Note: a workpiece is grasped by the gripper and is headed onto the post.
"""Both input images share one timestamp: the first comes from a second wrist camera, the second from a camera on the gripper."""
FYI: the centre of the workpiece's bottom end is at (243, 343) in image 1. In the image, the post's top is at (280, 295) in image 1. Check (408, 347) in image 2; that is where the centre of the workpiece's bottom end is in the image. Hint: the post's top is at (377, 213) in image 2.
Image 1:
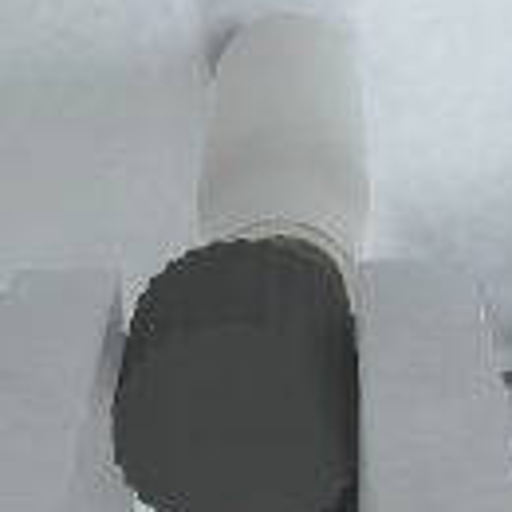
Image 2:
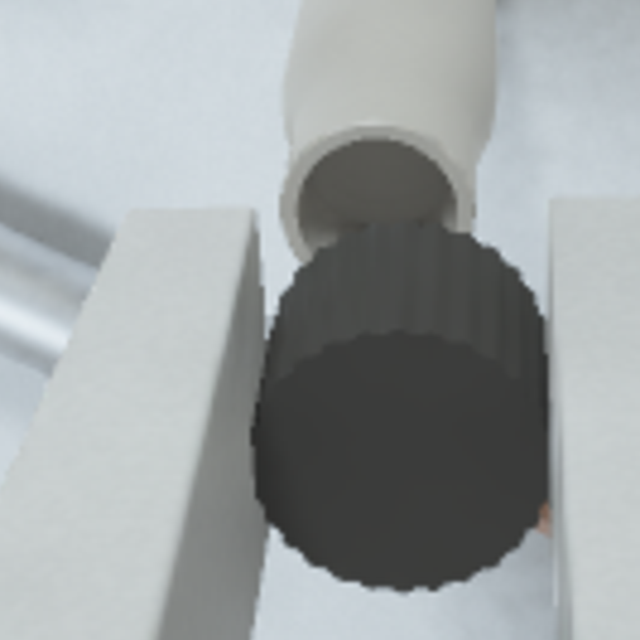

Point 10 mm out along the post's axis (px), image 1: (278, 341)
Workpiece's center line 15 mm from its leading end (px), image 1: (237, 428)
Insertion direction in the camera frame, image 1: [0.06, -0.50, 0.87]
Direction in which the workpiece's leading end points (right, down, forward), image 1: [0.06, -0.50, 0.86]
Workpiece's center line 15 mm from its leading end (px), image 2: (401, 456)
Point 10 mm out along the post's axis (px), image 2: (370, 271)
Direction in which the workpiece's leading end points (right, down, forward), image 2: [0.06, -0.50, 0.86]
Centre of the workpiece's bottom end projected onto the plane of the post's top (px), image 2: (415, 247)
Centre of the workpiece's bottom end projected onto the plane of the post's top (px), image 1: (249, 267)

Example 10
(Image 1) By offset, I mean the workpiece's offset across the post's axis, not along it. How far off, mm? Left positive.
3.2 mm

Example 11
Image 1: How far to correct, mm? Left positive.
-3.2 mm

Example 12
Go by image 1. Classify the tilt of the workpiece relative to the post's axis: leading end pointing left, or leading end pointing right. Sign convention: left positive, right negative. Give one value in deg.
0

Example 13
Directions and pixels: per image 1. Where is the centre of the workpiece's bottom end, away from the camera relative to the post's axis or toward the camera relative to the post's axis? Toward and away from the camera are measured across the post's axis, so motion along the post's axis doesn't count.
Toward

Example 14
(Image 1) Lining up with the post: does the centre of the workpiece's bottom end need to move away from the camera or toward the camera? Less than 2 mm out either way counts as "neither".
Away
